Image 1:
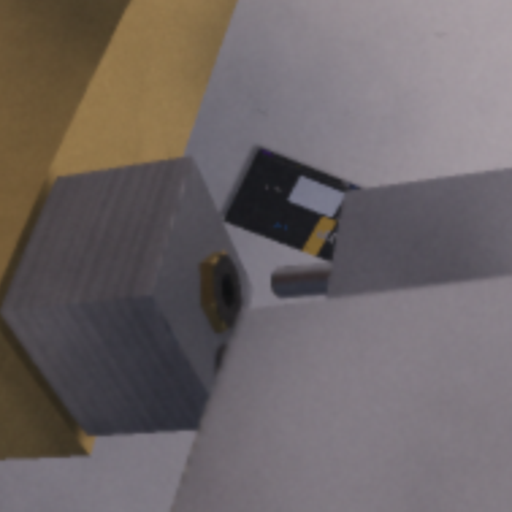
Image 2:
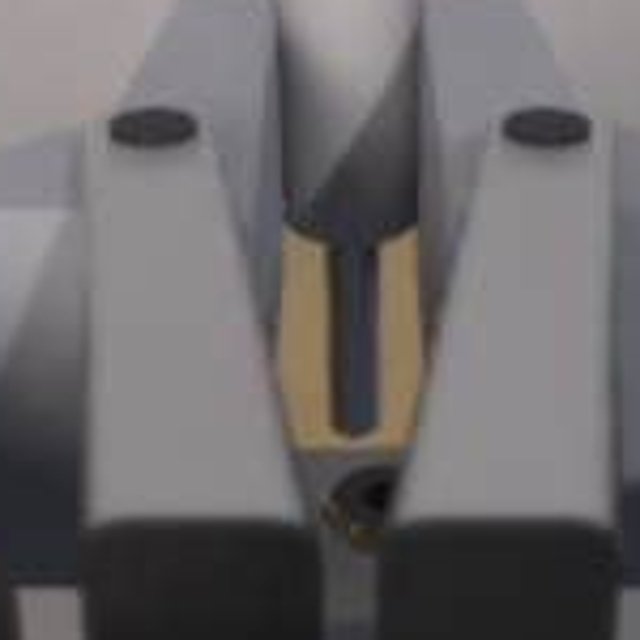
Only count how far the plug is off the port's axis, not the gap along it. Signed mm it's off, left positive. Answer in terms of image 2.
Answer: 2.8 mm
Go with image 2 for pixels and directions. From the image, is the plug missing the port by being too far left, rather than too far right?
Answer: Yes
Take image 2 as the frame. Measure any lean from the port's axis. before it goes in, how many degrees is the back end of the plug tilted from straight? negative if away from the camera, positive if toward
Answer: +2.2°
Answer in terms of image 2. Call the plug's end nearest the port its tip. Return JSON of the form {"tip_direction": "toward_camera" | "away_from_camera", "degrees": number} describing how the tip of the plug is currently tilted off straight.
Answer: {"tip_direction": "away_from_camera", "degrees": 2.2}
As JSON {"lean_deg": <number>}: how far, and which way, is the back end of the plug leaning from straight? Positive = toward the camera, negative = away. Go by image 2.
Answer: {"lean_deg": 2.2}
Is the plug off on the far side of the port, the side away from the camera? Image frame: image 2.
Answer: No
